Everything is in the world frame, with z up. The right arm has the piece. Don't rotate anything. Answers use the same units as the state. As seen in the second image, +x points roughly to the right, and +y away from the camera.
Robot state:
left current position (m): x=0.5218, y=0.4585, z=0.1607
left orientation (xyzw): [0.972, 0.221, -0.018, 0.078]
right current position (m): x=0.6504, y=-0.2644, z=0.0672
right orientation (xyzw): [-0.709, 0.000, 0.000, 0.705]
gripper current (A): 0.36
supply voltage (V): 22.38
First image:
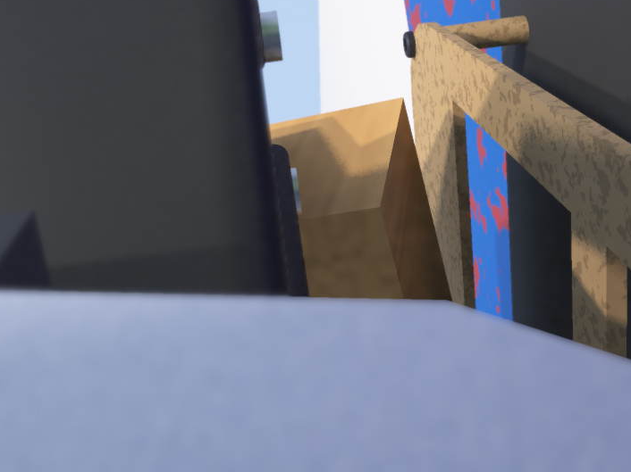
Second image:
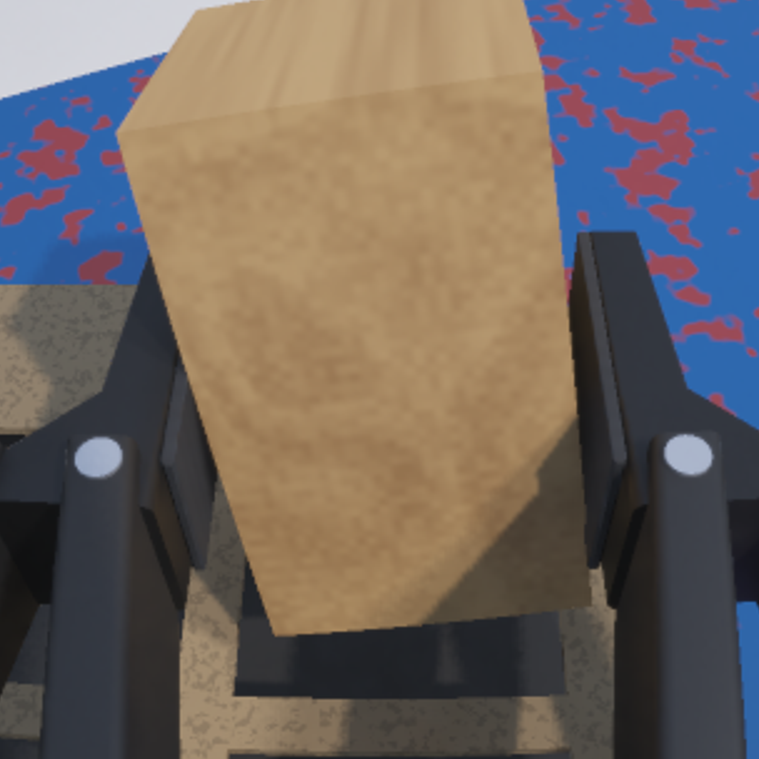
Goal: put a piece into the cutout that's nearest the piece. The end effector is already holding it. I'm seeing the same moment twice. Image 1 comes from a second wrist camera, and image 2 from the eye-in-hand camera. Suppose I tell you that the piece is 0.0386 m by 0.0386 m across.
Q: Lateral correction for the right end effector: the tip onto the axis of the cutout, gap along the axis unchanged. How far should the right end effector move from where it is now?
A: x=-0.0044, y=-0.0004, z=0.0000
